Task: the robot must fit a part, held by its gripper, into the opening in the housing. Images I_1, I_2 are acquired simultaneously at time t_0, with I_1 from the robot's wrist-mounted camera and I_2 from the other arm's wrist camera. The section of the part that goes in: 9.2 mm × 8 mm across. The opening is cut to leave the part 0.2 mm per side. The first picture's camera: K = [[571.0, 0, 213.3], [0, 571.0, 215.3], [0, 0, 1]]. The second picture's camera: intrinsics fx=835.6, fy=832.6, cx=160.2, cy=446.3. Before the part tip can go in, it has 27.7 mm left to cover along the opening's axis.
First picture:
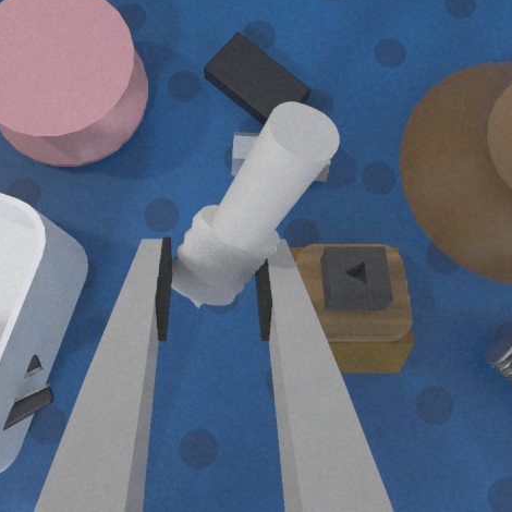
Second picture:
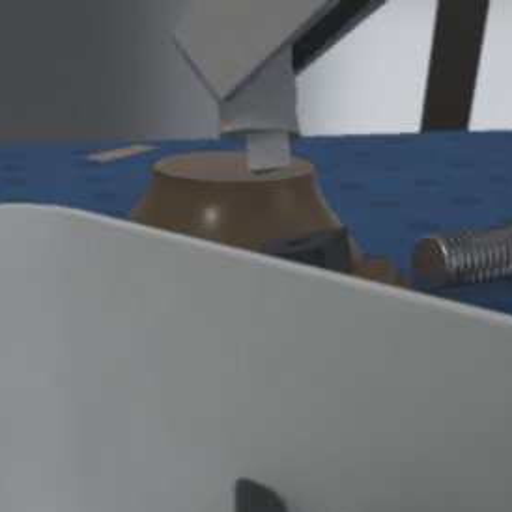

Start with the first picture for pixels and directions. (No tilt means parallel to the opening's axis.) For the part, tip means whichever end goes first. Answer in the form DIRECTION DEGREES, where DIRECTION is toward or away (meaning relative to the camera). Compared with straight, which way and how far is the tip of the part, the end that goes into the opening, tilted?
toward 5.6
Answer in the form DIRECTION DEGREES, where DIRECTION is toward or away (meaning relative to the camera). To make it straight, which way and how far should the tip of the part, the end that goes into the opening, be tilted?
away 5.6
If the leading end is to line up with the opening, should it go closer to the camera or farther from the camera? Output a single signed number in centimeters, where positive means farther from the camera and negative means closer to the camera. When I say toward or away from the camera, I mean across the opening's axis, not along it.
3.86
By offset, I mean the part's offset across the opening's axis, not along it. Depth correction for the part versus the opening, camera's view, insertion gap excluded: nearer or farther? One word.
farther
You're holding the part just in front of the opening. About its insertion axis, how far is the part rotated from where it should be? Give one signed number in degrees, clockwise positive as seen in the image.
+15.2°
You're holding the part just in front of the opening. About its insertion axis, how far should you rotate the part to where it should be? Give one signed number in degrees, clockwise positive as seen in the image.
-15.2°
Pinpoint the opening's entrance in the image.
x=358, y=272
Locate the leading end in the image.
x=194, y=294
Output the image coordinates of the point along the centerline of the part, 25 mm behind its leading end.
x=214, y=265
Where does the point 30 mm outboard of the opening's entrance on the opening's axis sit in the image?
x=377, y=240
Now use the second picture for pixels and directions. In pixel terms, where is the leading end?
x=265, y=170
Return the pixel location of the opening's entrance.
x=297, y=242
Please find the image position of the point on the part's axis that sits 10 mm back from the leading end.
x=259, y=120
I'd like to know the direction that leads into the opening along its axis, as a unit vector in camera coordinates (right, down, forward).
[0.24, 0.90, 0.36]
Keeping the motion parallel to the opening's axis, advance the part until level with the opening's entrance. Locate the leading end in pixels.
x=290, y=299
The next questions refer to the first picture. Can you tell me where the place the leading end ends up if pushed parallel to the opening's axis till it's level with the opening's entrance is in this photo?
x=196, y=319
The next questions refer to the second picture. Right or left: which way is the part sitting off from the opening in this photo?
left
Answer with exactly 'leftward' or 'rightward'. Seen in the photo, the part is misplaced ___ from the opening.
leftward
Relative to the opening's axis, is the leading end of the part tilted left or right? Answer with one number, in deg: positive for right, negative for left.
-4.6
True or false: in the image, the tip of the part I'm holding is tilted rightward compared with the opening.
False
